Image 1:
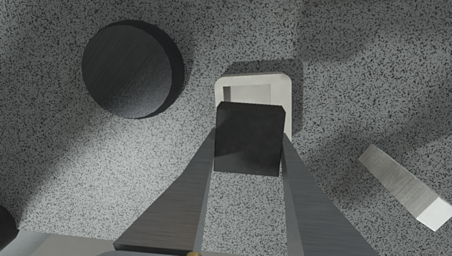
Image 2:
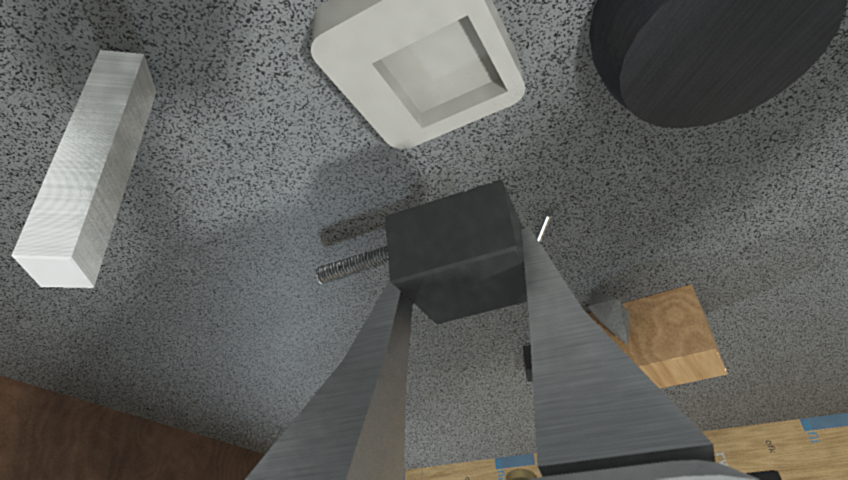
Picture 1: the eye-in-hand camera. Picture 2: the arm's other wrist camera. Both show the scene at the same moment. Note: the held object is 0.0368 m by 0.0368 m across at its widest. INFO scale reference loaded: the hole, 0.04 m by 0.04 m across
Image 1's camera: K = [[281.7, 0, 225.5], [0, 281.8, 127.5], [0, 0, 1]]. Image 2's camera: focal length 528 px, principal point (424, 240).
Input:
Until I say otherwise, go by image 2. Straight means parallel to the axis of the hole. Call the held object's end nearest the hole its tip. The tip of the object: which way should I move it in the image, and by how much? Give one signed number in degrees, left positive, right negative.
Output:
-2.6°
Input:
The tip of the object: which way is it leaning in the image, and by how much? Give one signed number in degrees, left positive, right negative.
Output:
2.6°
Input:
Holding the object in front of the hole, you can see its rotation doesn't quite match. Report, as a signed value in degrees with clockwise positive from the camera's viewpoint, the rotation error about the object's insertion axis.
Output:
+6.7 degrees
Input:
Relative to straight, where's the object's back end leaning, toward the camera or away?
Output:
It's leaning away from the camera.
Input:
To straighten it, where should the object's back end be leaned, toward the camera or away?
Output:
It should be leaned toward the camera.
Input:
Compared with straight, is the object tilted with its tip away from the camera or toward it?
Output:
It's tilted with its tip toward the camera.
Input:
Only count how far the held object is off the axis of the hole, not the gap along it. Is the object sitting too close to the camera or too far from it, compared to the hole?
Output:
Too far
